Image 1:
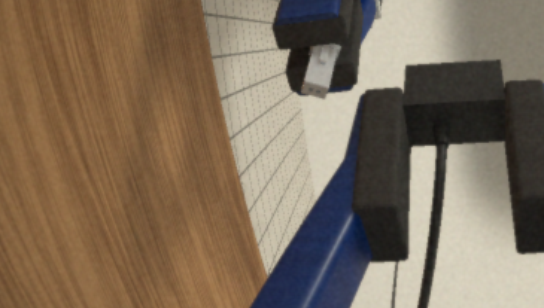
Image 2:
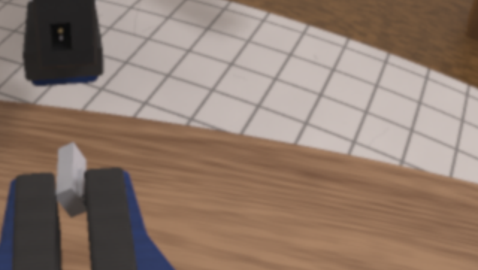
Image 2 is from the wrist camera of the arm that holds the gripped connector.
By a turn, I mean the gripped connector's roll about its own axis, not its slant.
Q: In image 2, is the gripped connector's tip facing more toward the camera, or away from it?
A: away
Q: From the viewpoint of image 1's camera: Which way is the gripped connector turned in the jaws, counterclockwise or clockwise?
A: clockwise
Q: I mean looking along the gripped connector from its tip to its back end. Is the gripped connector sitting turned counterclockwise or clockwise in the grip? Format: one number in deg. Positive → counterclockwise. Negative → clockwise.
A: -26
